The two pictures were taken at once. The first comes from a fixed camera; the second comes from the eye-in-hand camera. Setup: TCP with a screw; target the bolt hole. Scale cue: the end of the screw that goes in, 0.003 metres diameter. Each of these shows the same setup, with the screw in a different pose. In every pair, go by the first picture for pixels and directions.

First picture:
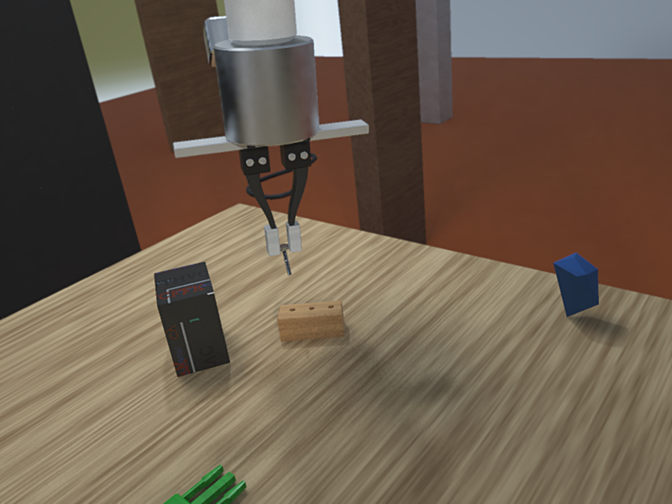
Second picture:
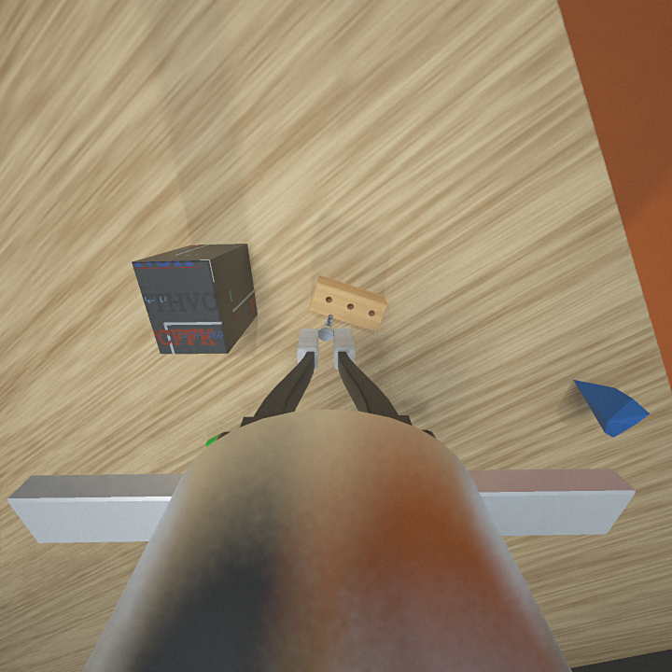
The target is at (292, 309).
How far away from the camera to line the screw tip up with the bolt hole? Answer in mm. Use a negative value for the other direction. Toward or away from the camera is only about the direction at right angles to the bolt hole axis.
0

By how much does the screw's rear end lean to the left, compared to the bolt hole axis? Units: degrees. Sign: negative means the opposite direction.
3.4

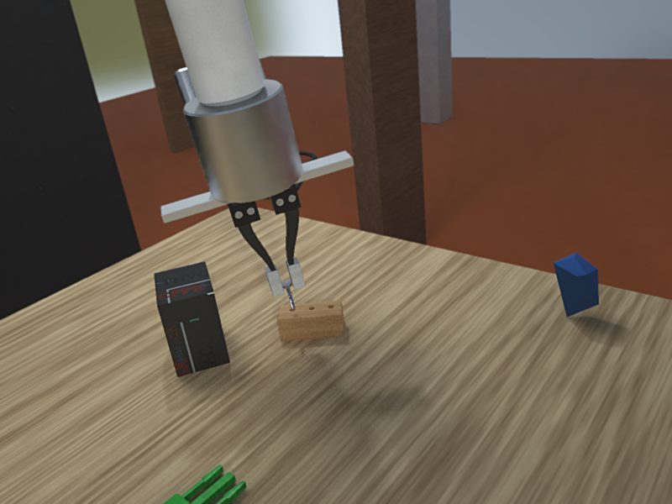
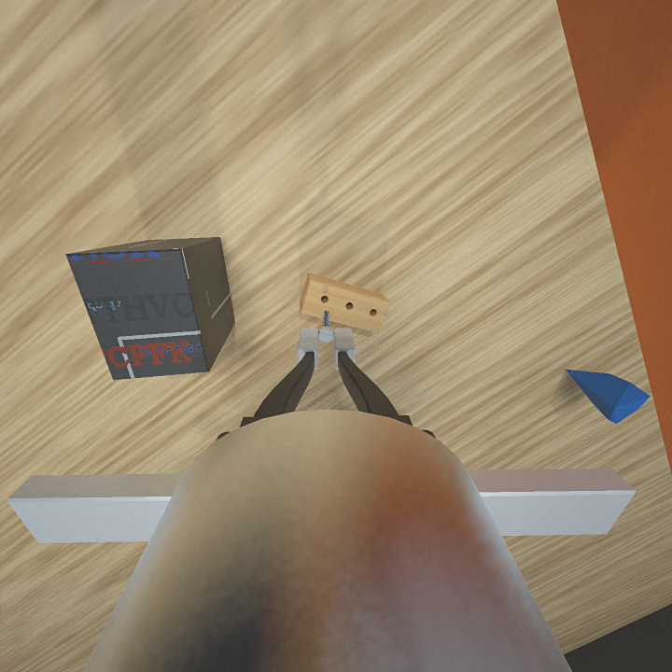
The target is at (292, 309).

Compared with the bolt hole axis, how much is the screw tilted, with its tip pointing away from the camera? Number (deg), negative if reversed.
9.2

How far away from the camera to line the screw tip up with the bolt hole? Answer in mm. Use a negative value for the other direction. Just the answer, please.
6

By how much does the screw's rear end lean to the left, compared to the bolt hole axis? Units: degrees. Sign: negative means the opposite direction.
5.3

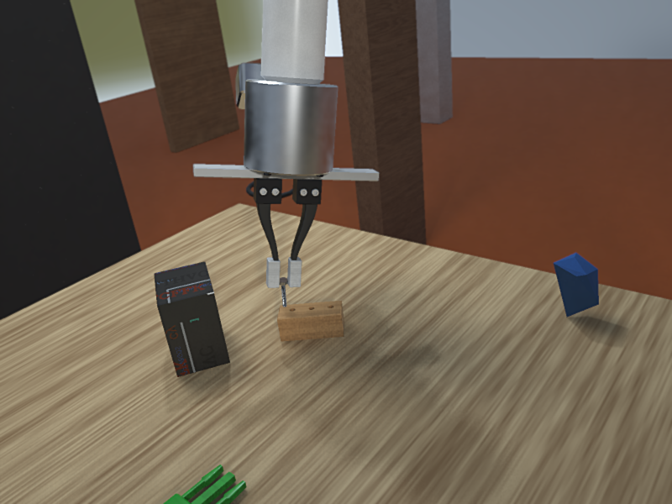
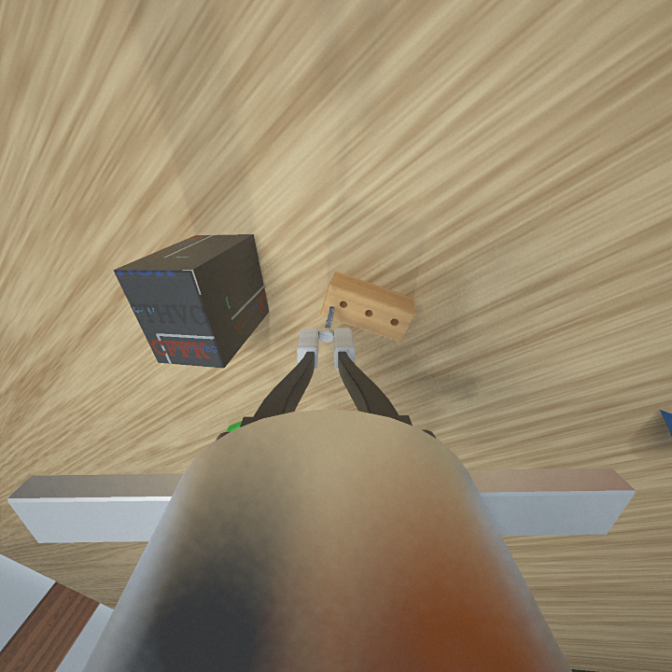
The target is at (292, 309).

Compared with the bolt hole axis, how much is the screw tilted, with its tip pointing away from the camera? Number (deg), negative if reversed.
6.0

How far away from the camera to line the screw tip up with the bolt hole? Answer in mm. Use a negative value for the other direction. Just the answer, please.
1

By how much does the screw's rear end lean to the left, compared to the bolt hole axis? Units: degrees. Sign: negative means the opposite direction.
-4.3

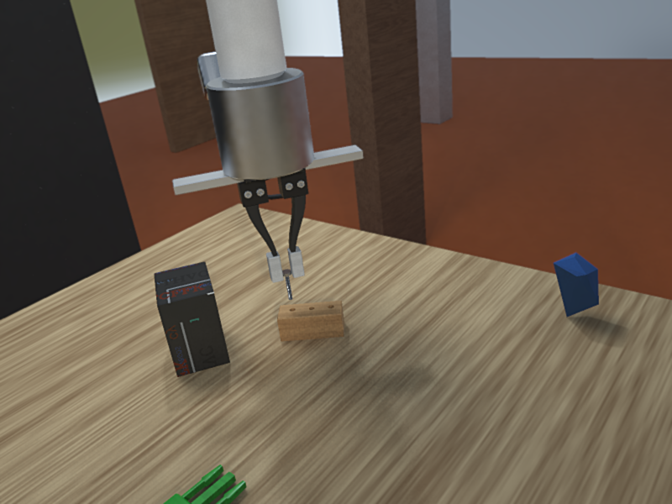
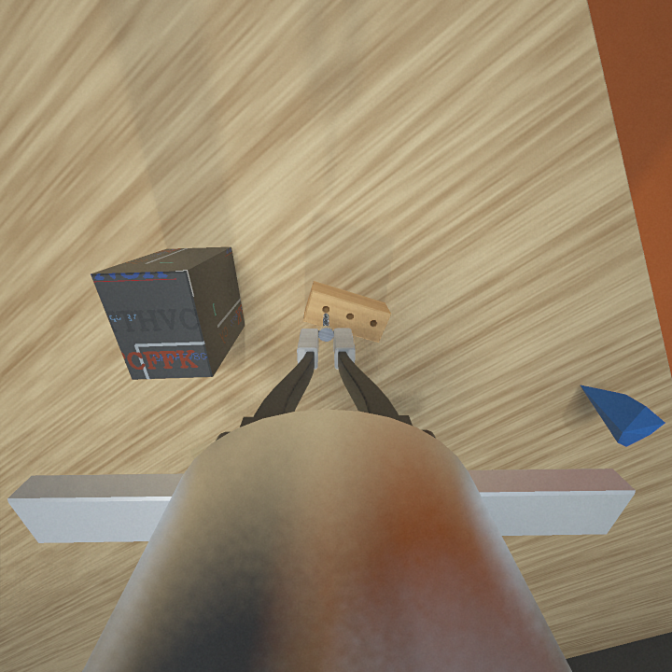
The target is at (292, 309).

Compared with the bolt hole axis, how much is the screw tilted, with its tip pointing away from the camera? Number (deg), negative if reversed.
0.0

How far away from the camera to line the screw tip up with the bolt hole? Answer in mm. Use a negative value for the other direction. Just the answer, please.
0

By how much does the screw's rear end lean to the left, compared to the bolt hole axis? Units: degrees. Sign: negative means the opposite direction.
0.0

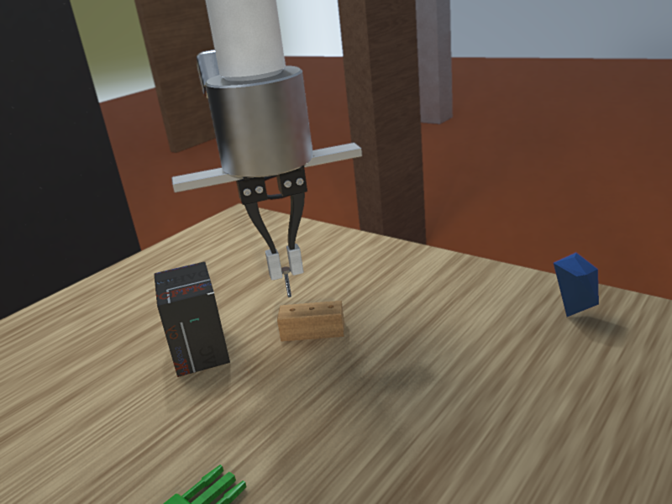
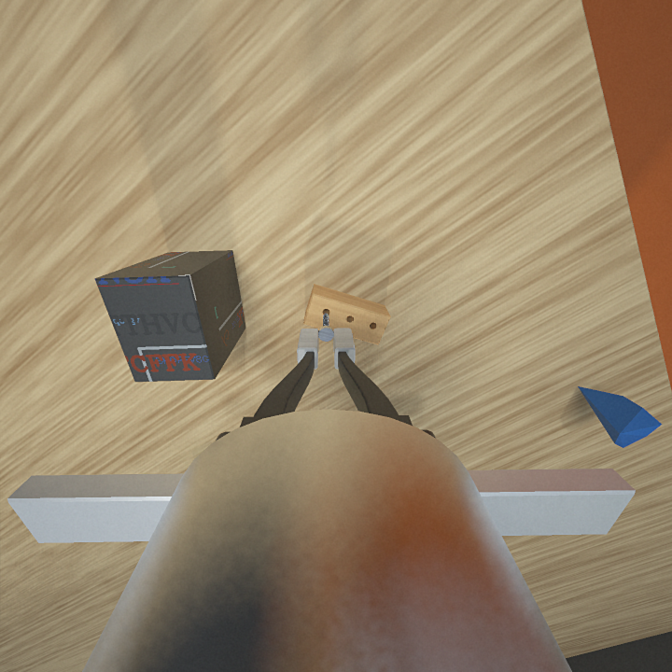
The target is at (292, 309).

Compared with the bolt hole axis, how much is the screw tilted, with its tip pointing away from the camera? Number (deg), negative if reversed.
0.0

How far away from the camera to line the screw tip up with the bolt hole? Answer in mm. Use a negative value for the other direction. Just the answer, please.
-2

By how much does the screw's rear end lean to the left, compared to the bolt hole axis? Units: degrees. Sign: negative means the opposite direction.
-0.1
